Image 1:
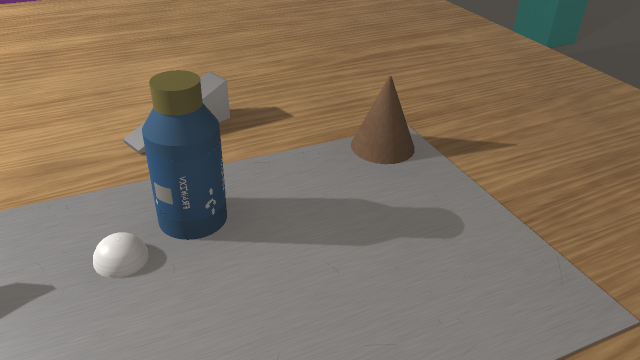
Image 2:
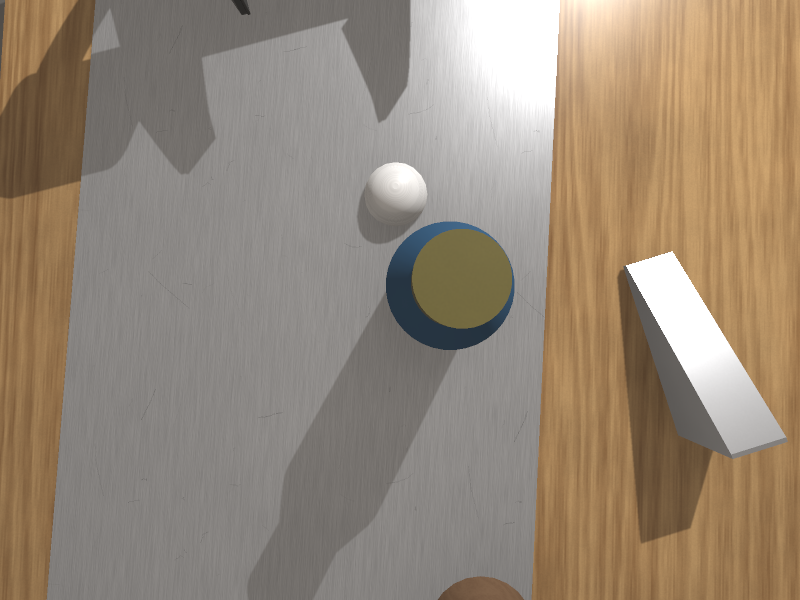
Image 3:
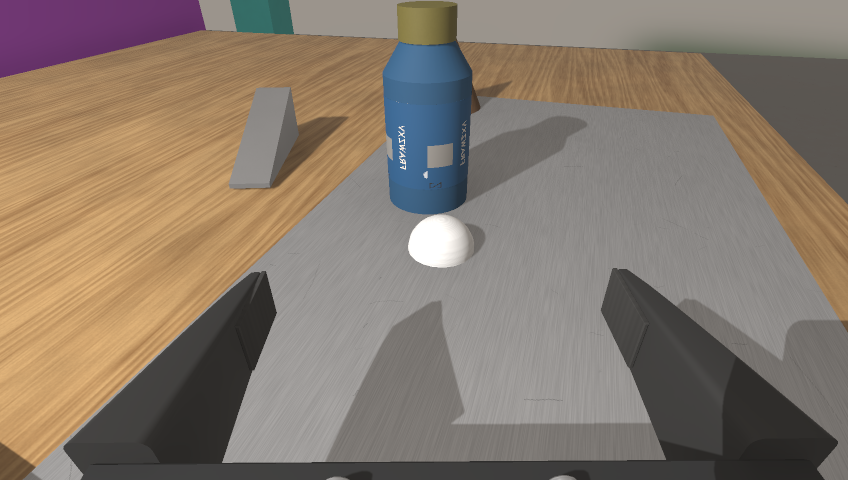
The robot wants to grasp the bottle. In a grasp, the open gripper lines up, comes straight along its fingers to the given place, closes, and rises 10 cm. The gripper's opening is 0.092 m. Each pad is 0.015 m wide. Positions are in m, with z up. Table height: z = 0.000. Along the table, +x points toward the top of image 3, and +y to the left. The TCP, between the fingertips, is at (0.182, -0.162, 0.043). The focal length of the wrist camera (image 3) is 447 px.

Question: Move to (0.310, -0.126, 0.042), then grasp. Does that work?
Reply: No.

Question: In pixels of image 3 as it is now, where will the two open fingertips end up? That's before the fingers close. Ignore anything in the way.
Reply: (272, 132) and (451, 130)

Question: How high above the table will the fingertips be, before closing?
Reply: 0.042 m

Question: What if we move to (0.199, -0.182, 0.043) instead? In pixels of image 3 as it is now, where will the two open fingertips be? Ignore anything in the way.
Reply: (352, 256) and (654, 254)
